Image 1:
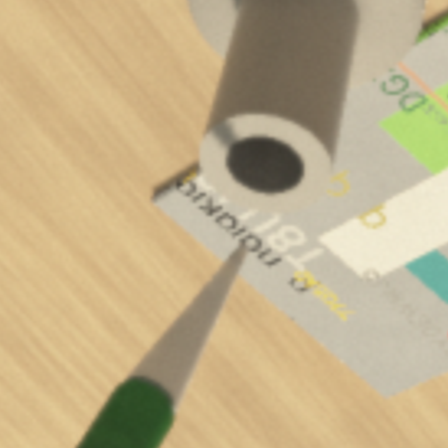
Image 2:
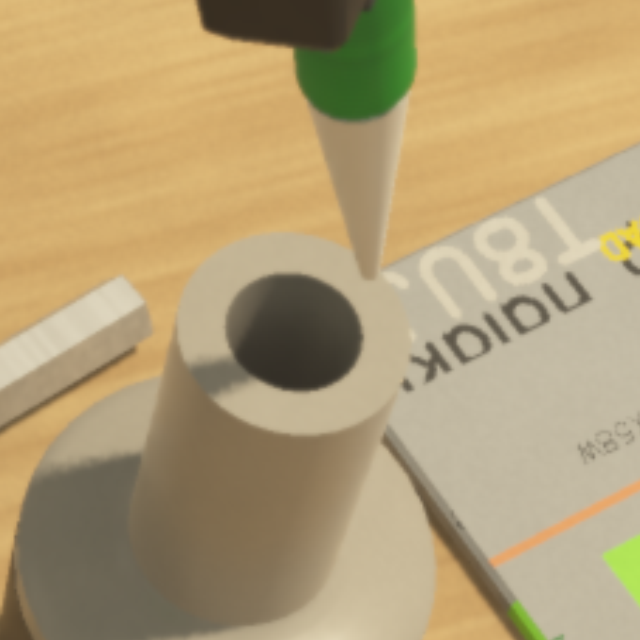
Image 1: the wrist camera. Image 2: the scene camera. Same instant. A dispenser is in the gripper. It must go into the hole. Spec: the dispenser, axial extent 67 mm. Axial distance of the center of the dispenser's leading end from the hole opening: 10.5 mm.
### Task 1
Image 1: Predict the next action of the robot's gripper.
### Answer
Swing the dispenser's rear end 12.4 degrees to the right and 8.2 degrees further from the camera, pivoting on its leading end. Move the dispenser 4 mm nearer to the camera. Then slide it straight in.
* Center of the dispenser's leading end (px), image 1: (244, 247)
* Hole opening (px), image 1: (264, 165)
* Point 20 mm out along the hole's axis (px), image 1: (236, 288)
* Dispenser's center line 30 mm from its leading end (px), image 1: (140, 411)
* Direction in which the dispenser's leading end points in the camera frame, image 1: [0.42, -0.43, 0.80]
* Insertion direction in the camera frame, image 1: [0.24, -0.61, 0.76]
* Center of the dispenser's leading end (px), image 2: (369, 271)
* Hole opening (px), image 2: (294, 331)
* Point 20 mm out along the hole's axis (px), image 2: (343, 168)
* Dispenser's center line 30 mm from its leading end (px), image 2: (355, 60)
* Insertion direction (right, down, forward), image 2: [-0.05, 0.51, 0.86]
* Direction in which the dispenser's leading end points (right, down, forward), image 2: [0.16, 0.38, 0.91]
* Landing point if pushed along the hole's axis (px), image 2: (342, 353)
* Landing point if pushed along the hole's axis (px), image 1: (258, 185)
